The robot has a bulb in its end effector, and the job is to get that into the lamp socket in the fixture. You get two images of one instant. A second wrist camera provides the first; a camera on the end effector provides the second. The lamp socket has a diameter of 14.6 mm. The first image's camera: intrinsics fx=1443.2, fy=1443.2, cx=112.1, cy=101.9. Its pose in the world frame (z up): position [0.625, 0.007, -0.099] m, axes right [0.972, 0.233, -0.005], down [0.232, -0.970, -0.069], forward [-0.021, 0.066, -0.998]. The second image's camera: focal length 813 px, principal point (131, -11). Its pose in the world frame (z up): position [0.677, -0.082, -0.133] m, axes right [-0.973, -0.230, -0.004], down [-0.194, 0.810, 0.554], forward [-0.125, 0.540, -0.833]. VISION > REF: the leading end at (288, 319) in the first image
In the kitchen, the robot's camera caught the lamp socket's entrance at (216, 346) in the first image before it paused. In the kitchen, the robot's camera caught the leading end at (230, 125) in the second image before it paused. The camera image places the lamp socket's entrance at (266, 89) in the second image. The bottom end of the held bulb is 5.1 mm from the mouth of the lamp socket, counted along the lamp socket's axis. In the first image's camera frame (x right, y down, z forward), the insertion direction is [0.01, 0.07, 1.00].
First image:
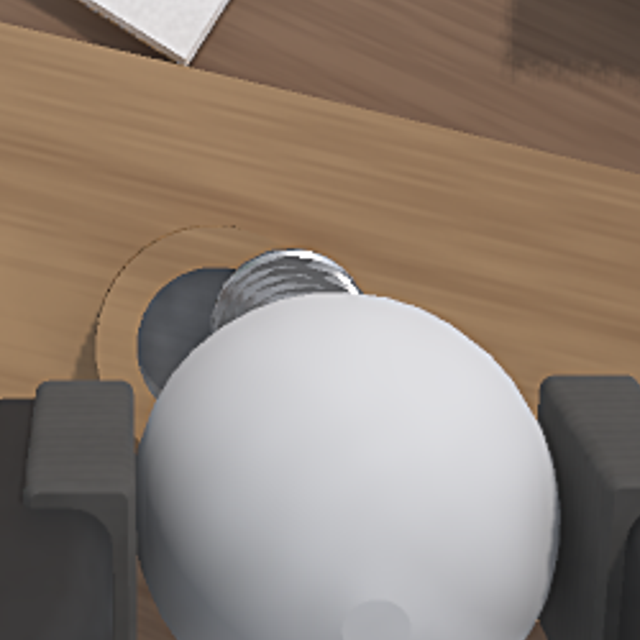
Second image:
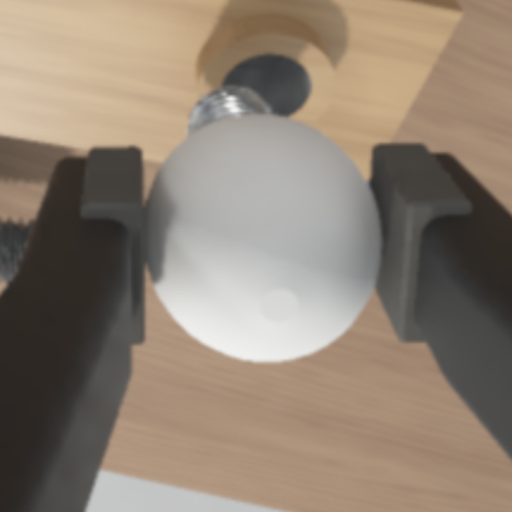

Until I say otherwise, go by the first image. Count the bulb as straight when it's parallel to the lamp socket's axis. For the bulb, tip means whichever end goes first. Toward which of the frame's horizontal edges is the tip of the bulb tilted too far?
Toward the top edge
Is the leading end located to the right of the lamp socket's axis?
yes
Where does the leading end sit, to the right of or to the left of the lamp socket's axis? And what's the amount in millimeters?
right, 6.1 mm
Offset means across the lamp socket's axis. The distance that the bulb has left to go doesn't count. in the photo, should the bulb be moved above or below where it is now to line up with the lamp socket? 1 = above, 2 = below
2
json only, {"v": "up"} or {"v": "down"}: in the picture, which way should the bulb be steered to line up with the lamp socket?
{"v": "down"}
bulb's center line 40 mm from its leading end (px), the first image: (362, 581)
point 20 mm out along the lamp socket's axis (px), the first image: (233, 372)
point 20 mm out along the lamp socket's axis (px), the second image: (285, 183)
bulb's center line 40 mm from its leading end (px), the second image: (271, 277)
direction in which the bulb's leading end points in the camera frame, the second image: [0.00, -0.26, 0.97]
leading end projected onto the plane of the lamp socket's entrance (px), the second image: (227, 103)
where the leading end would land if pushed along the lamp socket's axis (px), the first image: (282, 314)
